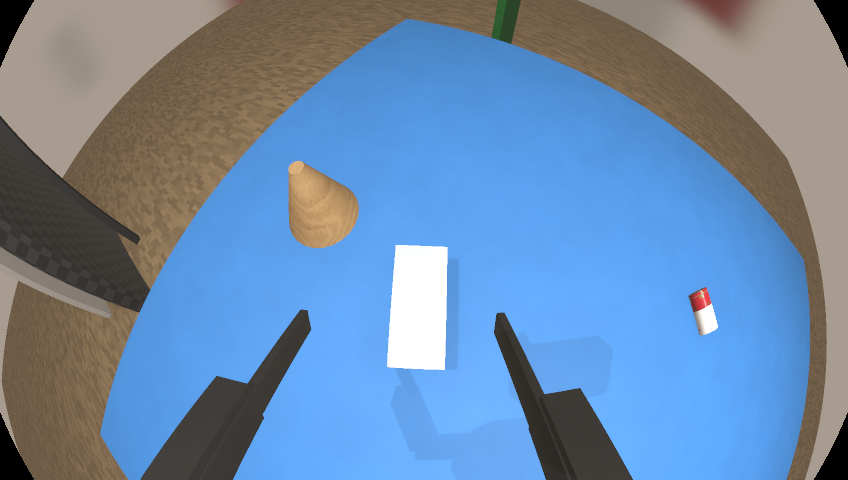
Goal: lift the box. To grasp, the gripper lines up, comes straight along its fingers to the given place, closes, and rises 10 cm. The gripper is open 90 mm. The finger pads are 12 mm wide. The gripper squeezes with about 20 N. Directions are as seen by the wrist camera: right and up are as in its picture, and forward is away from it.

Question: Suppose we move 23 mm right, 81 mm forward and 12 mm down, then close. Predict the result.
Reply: It's held firmly, and lifts cleanly.

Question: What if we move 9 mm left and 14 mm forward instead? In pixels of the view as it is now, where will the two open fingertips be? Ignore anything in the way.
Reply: (304, 312) and (471, 317)

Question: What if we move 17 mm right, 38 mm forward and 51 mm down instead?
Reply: (363, 379) and (501, 378)

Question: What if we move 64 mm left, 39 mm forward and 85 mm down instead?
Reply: (266, 403) and (381, 419)
